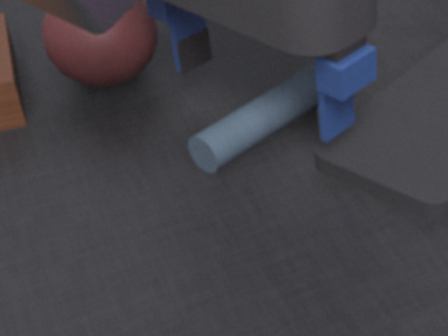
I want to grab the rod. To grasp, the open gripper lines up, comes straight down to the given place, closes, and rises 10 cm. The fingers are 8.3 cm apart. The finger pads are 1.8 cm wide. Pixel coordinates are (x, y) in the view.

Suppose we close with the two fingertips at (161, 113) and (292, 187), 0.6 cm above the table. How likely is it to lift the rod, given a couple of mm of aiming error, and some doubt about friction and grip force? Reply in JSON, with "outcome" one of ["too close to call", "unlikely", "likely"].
{"outcome": "likely"}
